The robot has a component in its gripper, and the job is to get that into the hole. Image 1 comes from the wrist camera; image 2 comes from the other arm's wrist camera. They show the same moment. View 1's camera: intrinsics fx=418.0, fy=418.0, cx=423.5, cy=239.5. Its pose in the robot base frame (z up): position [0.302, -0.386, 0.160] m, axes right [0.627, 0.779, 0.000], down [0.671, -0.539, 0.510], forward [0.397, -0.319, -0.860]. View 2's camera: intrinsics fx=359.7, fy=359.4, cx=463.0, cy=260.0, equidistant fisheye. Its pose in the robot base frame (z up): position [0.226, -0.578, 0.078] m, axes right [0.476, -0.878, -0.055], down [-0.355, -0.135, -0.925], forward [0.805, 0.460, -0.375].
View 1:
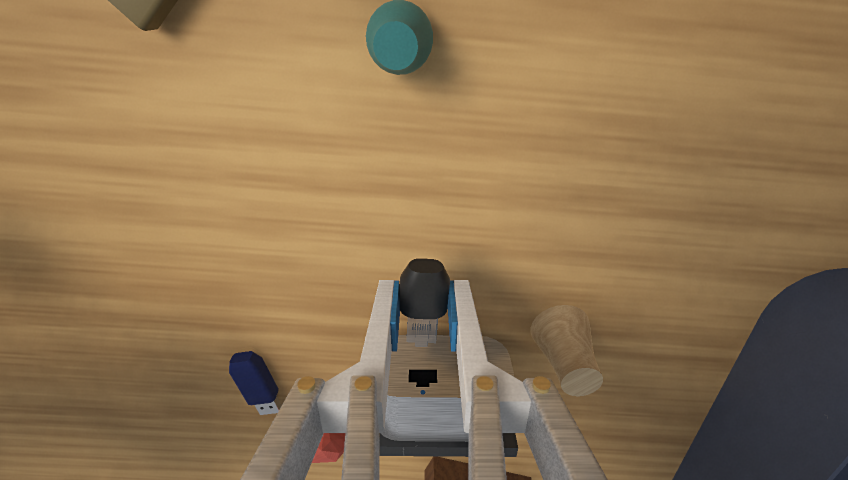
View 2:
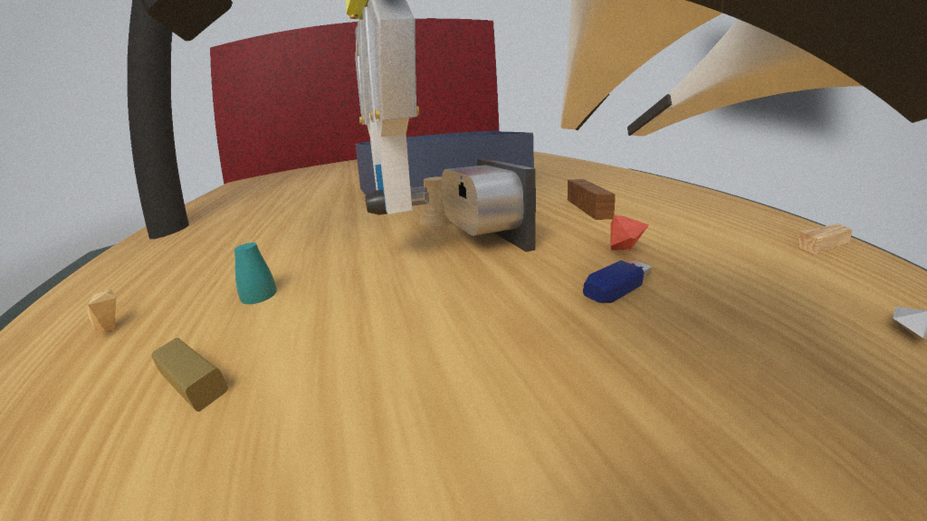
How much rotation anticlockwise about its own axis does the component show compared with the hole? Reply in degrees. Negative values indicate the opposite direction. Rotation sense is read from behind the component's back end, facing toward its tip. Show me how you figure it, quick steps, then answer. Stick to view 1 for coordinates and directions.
Across its tip, its midline runs from (406, 336) to (435, 337)
Matched to the hole, that would run from (406, 336) to (435, 337)
So it's rolled about 0°
So: 0
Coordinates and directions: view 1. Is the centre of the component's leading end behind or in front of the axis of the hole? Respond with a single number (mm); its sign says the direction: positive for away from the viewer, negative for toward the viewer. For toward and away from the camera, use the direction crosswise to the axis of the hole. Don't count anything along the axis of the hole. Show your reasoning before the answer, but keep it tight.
View 1: tip at (421, 337), hole at (422, 376)
View 2: tip at (426, 196), hole at (462, 191)
Let g be the gap along the axis, d the offset away from view 1's camera, and s the offset to the right in view 1
s ≈ -1.0 mm
In view 1 it looks 14.7 mm out along the axis: 0.66 g + 0.75 d = 14.7
In view 2 it looks 20.8 mm out along the axis: 0.94 g + 0.08 d + 0.34 s = 20.8
Solving: g = 22.5 mm, d = -0.2 mm
So: -0.2
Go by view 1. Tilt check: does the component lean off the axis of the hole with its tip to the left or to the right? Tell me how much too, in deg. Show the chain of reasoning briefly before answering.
Tip at (421, 337)
30 mm back along its center line: (425, 276)
If it were straight, that would be at (422, 275)
The difference has a component of 3.0 px to the right
At about 2.77 px/mm, that's 3.0 / 2.77 = 1.1 mm
Its back end leans asin(1.1 / 30) = 2° that way, so its tip points to the left
So: Left, 2°
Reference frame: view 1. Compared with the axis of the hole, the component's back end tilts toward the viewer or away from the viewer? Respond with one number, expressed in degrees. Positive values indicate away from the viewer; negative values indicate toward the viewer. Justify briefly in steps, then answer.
If it were straight, the component would be seen about 46° from end-on
It's seen about 45° from end-on
Its back end leans 46 - 45 = 1° toward the viewer, so its tip points away from the viewer
So: -1
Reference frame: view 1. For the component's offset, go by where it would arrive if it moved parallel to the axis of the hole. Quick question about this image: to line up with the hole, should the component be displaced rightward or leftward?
It should be displaced rightward.
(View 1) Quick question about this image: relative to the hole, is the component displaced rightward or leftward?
It's displaced leftward.
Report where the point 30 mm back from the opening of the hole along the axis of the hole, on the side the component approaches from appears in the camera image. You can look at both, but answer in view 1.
(424, 322)
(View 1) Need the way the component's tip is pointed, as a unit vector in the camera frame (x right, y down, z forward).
[-0.05, 0.85, 0.52]
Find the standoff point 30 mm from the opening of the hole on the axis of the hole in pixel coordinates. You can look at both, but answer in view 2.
(413, 198)
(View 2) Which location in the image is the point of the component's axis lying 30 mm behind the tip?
(374, 202)
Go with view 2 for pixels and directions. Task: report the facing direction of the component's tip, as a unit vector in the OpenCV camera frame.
[0.94, -0.16, 0.30]
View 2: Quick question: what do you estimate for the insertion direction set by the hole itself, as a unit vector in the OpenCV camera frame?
[0.93, -0.19, 0.33]
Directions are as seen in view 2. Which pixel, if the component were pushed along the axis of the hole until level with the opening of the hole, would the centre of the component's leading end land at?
(462, 191)
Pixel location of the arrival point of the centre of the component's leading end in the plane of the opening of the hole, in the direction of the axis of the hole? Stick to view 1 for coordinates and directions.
(420, 376)
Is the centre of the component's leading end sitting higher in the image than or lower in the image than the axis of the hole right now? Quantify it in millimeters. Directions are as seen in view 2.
0.0 mm
